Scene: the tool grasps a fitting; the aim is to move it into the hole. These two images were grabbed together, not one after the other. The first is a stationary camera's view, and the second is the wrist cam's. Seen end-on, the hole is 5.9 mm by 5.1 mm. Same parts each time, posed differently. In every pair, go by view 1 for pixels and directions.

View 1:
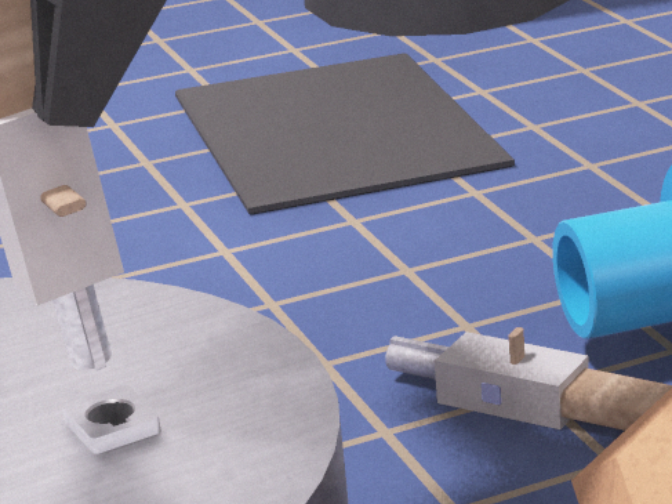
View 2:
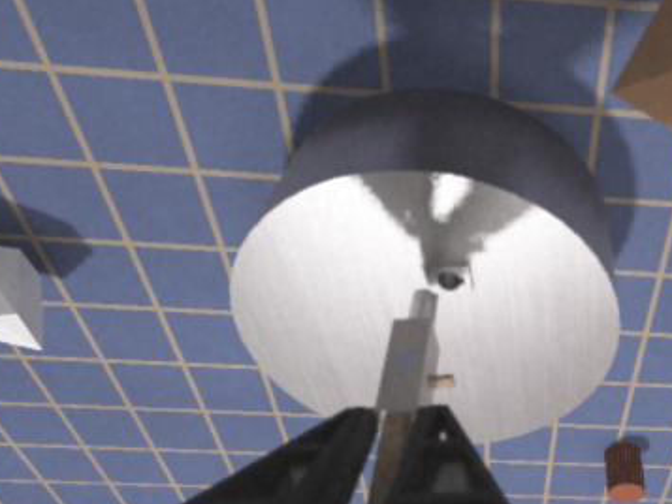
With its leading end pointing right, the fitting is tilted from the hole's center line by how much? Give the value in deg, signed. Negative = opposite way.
5
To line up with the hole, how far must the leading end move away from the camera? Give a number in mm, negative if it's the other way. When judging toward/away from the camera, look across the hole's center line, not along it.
-4.5
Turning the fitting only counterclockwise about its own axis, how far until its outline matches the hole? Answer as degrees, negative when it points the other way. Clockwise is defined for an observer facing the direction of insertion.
0

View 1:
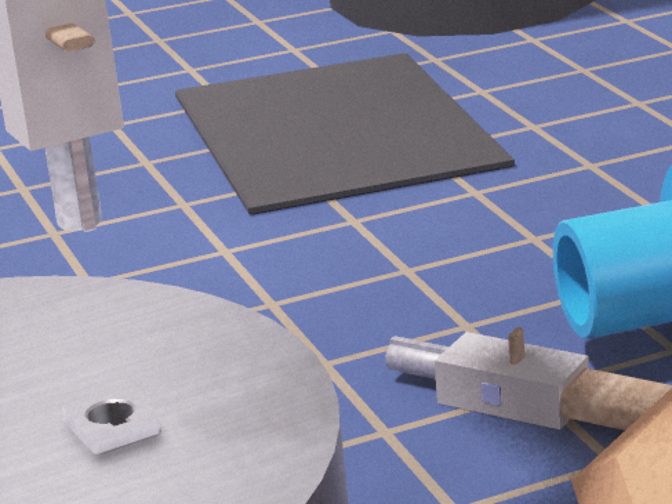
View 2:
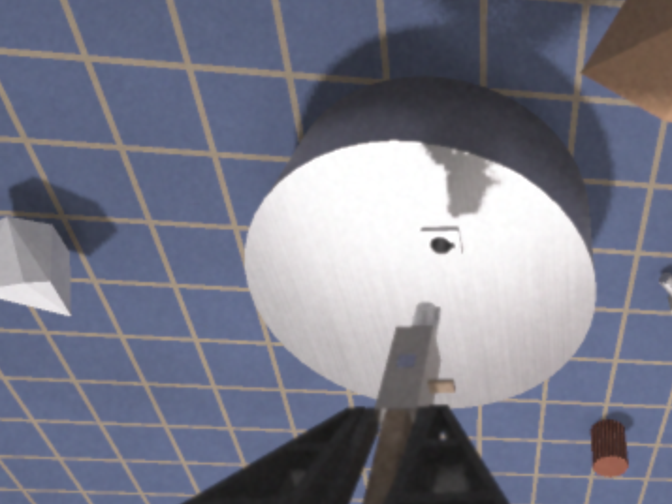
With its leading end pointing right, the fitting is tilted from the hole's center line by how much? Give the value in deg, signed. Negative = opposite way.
0
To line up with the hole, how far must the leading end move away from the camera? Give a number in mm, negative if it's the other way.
0.0
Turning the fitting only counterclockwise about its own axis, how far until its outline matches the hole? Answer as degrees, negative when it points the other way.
0

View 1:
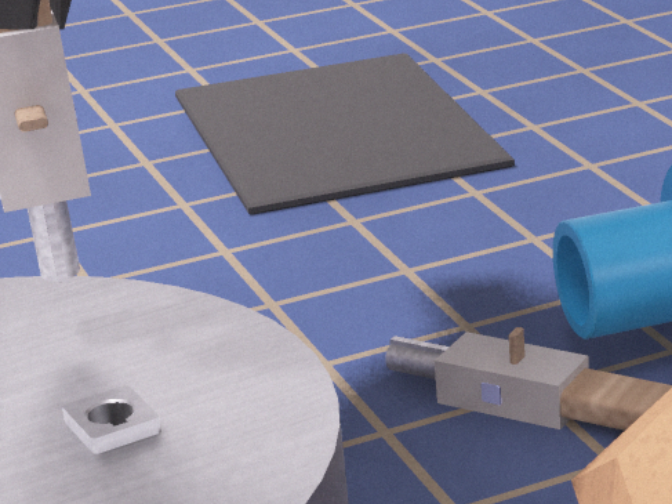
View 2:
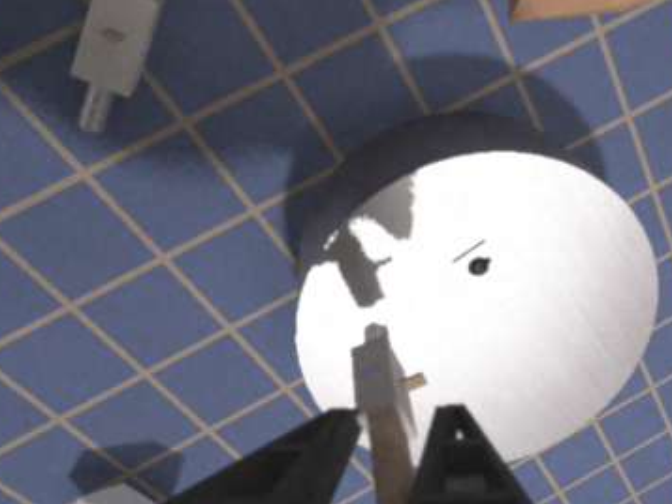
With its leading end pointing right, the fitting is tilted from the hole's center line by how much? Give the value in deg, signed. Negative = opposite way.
2
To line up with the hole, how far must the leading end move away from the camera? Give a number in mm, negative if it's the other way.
-26.5
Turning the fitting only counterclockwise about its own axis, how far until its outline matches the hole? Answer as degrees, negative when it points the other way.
14

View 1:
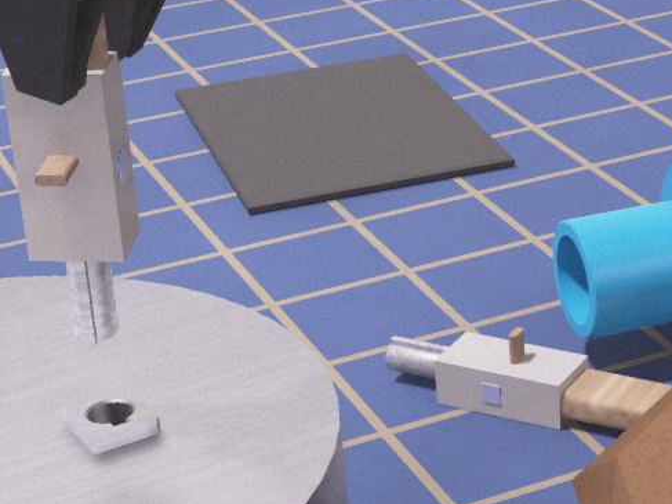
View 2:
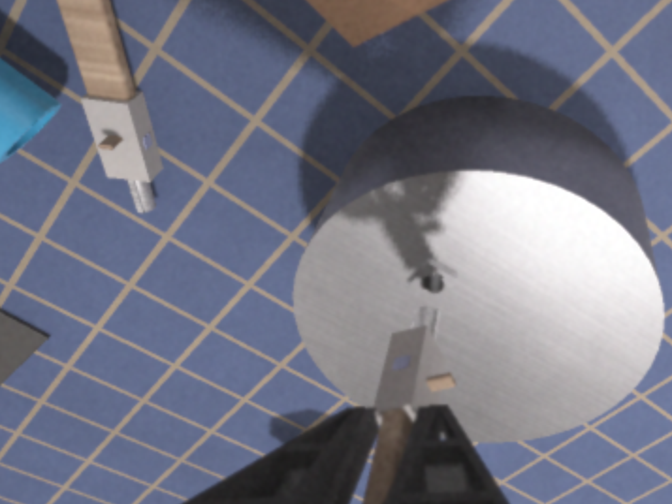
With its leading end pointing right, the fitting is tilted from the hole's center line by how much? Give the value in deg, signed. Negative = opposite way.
-1
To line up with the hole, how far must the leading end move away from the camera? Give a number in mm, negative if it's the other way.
0.0
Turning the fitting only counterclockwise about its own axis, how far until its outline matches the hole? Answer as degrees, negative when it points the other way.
36
